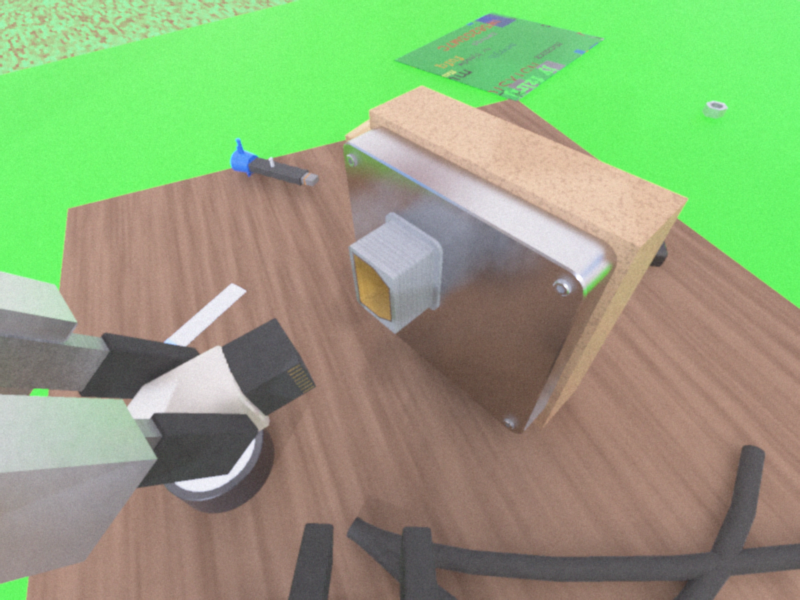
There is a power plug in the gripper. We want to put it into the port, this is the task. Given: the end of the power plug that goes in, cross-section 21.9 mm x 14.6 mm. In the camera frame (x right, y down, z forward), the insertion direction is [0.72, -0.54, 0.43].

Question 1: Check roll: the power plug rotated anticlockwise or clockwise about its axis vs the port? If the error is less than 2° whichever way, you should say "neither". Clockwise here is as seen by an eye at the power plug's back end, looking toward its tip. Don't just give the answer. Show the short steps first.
Across its tip, its midline runs from (288, 337) to (308, 375)
Matched to the port, that would run from (288, 337) to (308, 375)
So it's rolled about 0°
Answer: neither
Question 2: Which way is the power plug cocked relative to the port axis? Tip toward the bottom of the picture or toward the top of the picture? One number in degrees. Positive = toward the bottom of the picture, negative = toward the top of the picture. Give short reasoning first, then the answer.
Tip at (298, 355)
20 mm back along its center line: (233, 392)
If it were straight, that would be at (236, 400)
The difference has a component of 8.3 px toward the top of the picture
At about 3.71 px/mm, that's 8.3 / 3.71 = 2.2 mm
Its back end leans asin(2.2 / 20) = 6° that way, so its tip points toward the bottom of the picture
Answer: 6
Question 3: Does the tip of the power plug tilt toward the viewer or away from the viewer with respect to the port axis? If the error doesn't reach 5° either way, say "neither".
toward
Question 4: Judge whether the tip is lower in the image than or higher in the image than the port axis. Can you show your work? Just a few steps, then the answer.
Tip at (298, 355), port at (373, 291)
Gap along the axis ≈ 30.6 mm
Pushed straight in, it lands at (378, 297)
Its miss has a component of 8.0 px toward the bottom of the picture
Scale that way ≈ 3.17 px/mm
Offset = 8.0 / 3.17 = 2.5 mm
Answer: lower
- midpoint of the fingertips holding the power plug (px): (210, 407)
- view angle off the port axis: 67°
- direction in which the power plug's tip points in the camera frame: [0.85, -0.48, 0.22]
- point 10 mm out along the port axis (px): (348, 309)
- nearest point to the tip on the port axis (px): (292, 348)
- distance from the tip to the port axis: 2.6 mm
